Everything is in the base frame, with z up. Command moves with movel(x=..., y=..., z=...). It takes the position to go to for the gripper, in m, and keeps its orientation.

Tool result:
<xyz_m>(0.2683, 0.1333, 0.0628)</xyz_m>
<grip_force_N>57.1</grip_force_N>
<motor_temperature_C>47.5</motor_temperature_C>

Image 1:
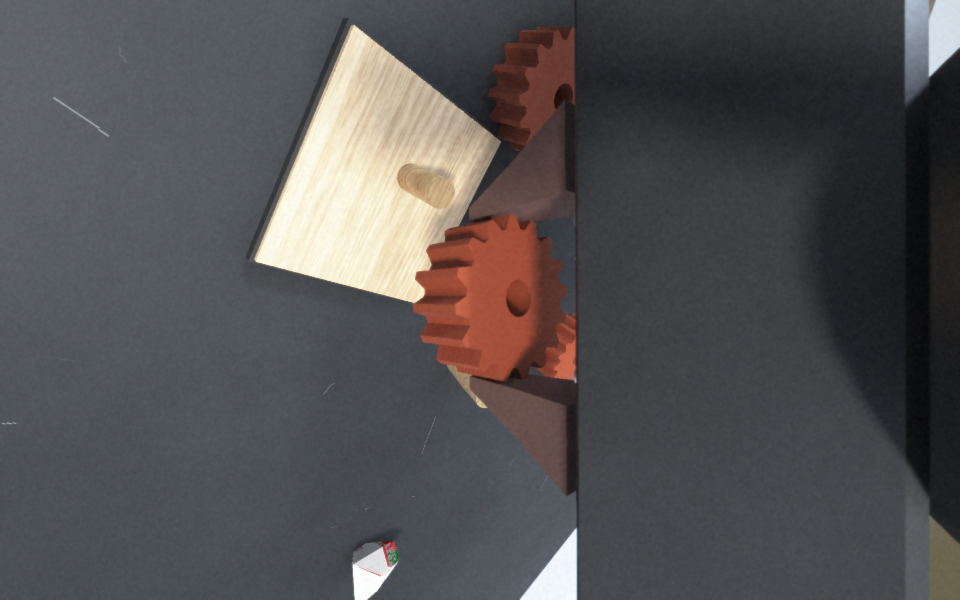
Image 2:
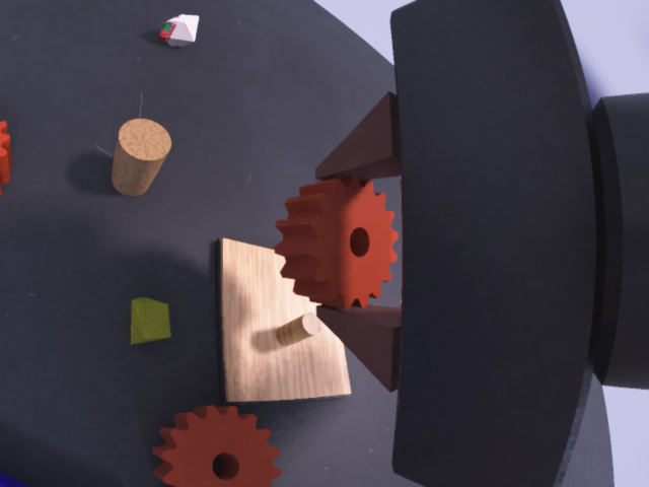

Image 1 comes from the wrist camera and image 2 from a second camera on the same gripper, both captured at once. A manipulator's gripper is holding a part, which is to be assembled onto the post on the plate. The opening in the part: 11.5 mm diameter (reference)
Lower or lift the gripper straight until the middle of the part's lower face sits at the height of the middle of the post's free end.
movel(x=0.2683, y=0.1333, z=0.0345)
